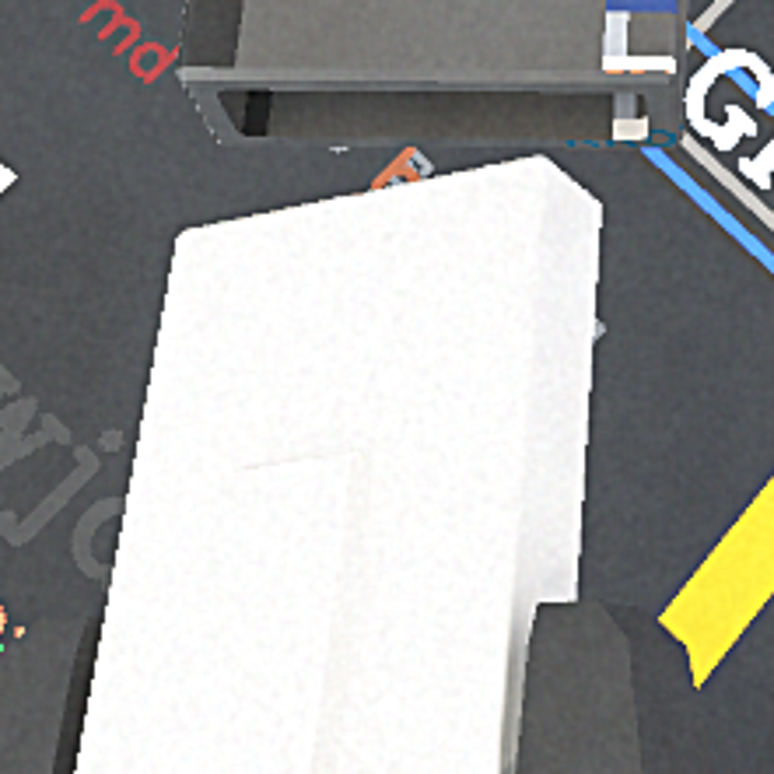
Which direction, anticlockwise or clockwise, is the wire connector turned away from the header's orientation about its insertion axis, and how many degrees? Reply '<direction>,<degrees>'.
anticlockwise,25

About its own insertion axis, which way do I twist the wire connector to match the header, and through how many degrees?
Clockwise, through 25 degrees.

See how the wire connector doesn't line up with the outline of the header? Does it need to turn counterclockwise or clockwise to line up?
clockwise

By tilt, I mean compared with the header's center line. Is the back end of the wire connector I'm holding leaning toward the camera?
Yes.

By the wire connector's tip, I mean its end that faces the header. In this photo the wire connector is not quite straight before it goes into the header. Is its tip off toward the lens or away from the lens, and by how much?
Away from the lens, 6°

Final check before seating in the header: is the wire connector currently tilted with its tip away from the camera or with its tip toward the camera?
It is tilted with its tip 6° away from the camera.

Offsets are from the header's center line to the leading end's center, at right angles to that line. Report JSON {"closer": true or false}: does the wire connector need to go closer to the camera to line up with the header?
{"closer": false}

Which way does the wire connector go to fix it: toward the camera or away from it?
Away from the camera, 1.7 mm.

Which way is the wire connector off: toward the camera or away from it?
Toward the camera, 1.7 mm.

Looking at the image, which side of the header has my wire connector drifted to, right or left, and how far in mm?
Left, 1.7 mm
